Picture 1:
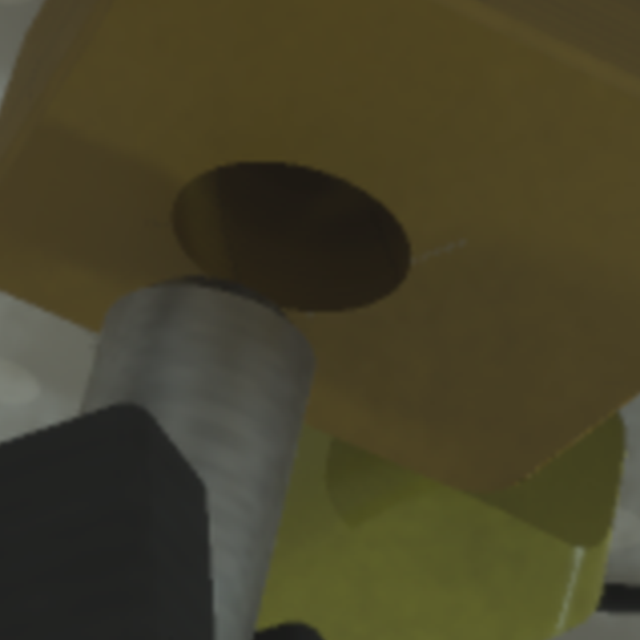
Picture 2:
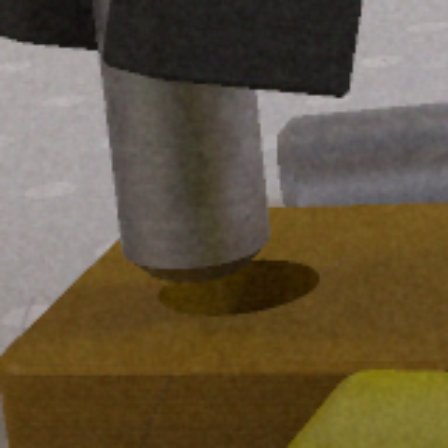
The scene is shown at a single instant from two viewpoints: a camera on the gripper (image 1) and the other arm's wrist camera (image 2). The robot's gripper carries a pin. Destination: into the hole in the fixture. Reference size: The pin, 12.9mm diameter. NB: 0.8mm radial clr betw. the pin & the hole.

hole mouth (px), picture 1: (290, 239)
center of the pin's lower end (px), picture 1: (216, 318)
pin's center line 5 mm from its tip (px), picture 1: (198, 389)
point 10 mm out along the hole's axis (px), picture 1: (252, 380)
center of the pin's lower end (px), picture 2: (198, 263)
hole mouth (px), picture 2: (239, 286)
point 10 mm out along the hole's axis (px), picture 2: (225, 179)
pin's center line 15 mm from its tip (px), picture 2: (180, 97)
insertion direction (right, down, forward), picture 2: [0.12, 0.97, 0.22]
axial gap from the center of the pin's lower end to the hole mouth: 4 mm
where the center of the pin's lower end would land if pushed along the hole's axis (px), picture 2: (204, 306)
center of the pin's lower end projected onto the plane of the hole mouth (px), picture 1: (231, 265)

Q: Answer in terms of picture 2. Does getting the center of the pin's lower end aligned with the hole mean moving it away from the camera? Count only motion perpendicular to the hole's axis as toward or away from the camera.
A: yes
